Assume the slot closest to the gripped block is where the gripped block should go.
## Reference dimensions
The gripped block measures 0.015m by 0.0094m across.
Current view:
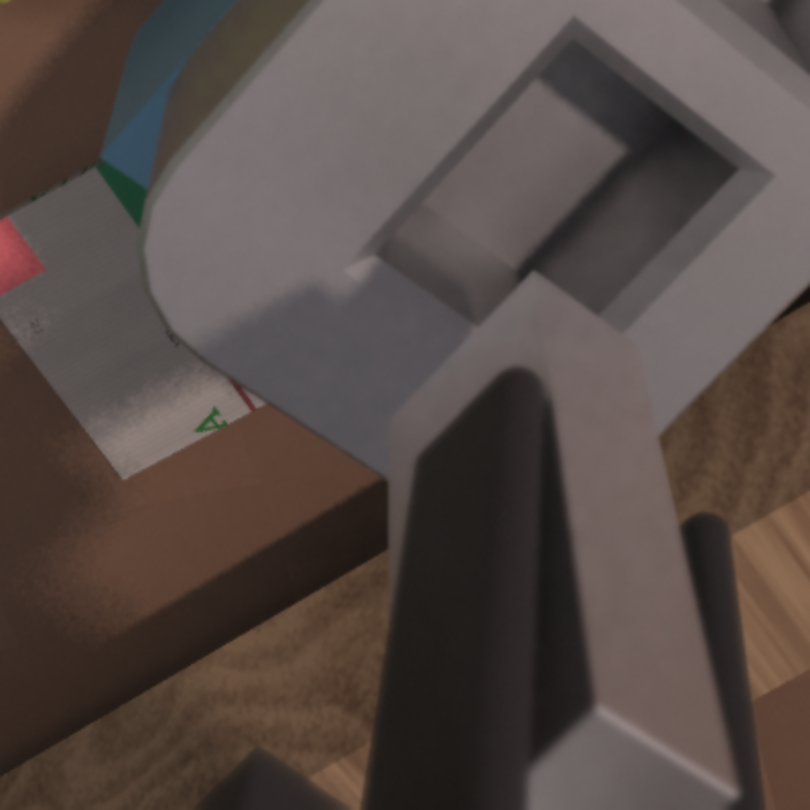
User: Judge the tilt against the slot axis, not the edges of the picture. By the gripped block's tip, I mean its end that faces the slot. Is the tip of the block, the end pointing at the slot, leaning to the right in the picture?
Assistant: Yes
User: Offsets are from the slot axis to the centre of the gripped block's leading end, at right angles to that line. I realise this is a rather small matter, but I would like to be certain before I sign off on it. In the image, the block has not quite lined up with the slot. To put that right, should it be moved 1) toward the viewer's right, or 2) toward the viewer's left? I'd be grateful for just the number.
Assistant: 1
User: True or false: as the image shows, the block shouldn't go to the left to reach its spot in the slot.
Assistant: True
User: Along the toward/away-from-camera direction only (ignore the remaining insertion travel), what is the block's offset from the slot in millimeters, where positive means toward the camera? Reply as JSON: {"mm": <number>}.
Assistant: {"mm": -2.3}
